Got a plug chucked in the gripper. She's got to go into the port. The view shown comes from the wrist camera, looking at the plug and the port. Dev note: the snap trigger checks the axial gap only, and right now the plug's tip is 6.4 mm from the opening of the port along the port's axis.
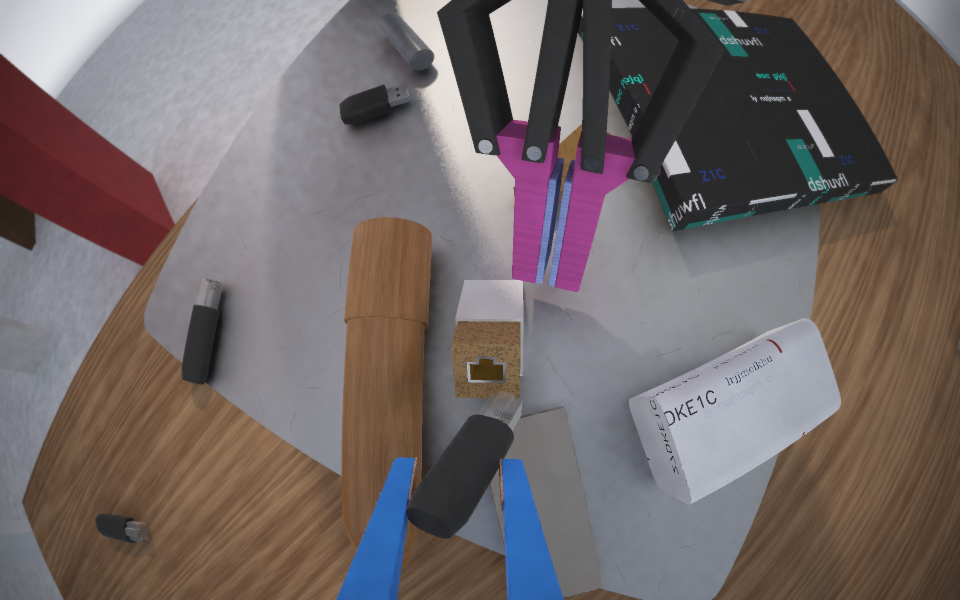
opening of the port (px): (486, 372)
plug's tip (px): (506, 404)
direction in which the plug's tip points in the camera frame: [0.41, -0.38, 0.83]
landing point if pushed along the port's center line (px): (507, 393)
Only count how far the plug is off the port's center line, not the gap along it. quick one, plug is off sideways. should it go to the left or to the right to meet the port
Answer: to the left
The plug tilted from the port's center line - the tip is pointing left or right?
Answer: right
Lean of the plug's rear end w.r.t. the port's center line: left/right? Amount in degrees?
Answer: left, 19°
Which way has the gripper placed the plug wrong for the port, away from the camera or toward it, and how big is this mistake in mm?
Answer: Away from the camera, 8.5 mm.
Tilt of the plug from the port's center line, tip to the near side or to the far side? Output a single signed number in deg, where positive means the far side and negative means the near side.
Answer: -2
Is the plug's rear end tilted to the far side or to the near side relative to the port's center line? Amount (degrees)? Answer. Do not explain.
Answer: far side, 2°
